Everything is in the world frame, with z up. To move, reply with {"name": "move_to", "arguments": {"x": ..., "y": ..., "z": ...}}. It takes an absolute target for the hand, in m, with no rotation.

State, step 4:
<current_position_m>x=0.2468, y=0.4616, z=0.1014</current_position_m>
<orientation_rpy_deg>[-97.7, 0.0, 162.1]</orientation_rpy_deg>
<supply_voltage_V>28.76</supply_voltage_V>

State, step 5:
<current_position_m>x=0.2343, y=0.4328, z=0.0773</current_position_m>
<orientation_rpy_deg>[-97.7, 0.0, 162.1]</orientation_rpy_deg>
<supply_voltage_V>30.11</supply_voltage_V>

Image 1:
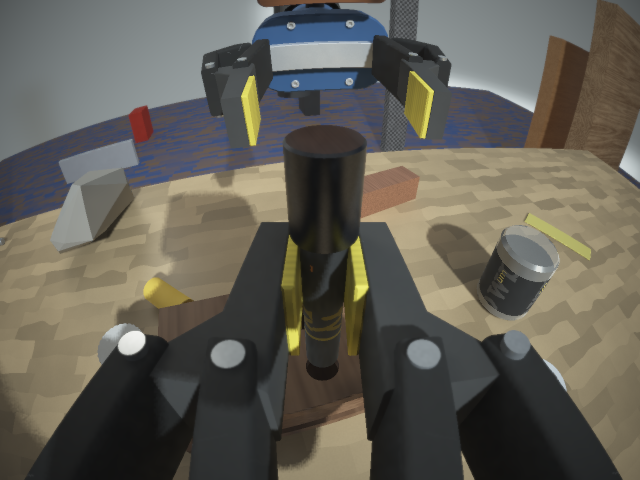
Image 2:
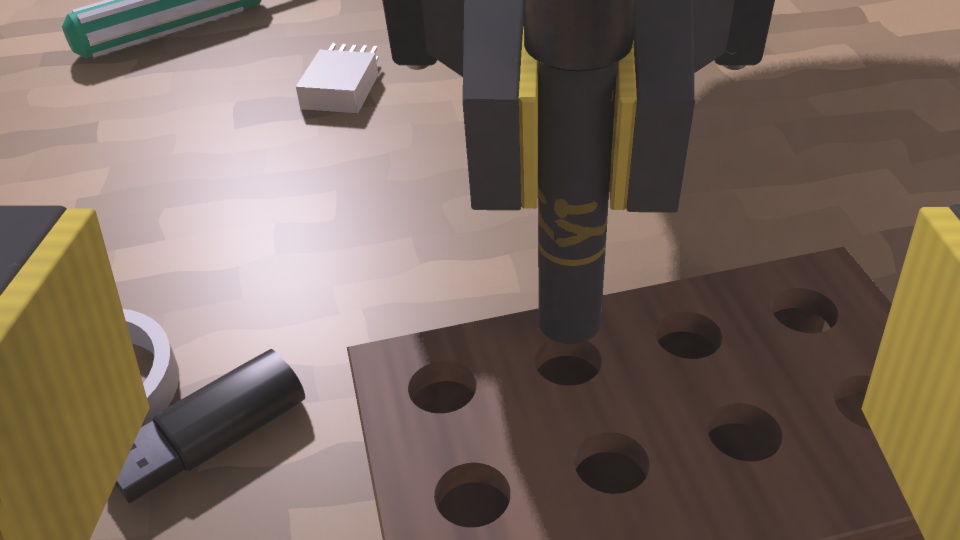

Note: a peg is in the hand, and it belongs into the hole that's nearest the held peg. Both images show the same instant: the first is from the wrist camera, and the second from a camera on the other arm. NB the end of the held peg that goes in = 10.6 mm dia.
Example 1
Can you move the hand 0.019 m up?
{"name": "move_to", "arguments": {"x": 0.2343, "y": 0.4328, "z": 0.0963}}

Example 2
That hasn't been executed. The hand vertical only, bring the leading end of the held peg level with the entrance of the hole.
{"name": "move_to", "arguments": {"x": 0.2343, "y": 0.4328, "z": 0.0676}}
